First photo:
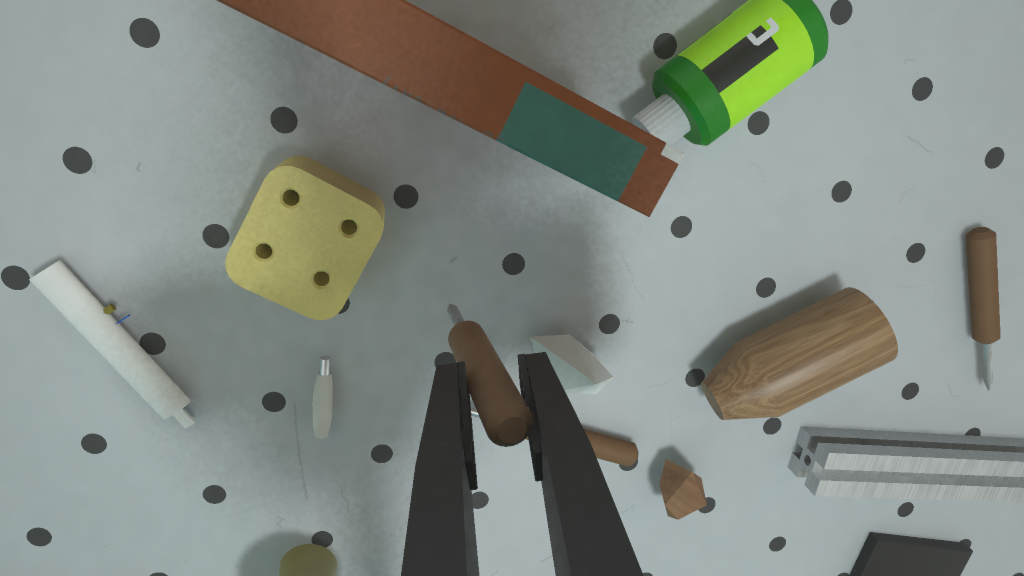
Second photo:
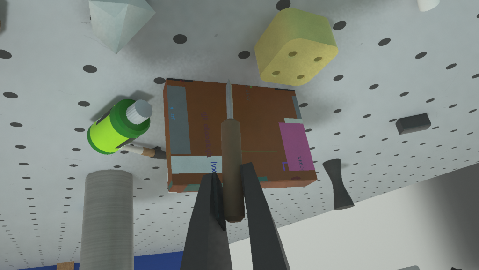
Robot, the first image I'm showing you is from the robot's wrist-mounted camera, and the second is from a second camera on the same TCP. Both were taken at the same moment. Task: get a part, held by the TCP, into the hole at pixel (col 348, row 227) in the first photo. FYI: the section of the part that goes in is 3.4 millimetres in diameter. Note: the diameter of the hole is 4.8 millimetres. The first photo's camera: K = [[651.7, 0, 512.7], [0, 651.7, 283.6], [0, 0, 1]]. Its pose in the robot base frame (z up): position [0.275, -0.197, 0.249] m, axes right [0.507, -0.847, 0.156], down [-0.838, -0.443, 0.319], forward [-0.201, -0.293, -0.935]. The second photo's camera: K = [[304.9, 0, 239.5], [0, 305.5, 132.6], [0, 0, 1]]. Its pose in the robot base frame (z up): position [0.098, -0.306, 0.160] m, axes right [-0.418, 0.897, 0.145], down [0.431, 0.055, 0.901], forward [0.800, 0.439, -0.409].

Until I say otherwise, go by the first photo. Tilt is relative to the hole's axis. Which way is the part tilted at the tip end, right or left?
Left
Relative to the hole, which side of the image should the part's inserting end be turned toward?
Right
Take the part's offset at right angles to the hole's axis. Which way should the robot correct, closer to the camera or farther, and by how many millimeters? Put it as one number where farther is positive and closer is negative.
-19.4 mm
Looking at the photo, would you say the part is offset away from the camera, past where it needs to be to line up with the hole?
Yes
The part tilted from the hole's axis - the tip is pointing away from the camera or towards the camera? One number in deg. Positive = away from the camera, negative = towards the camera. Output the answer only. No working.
1.3
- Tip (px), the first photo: [449, 304]
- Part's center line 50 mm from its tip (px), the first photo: [485, 375]
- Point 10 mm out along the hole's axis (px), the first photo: [346, 236]
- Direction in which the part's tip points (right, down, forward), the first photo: [-0.25, -0.30, 0.92]
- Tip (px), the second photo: [228, 79]
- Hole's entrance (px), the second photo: [276, 73]
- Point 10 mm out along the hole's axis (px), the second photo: [279, 87]
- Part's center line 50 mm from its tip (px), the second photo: [232, 168]
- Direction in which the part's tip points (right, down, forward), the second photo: [-0.05, -0.92, 0.39]
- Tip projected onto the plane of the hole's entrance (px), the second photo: [225, 60]
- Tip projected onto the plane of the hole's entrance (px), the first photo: [447, 290]
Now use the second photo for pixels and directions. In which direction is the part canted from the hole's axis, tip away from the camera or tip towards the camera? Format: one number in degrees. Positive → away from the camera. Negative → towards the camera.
-0.6
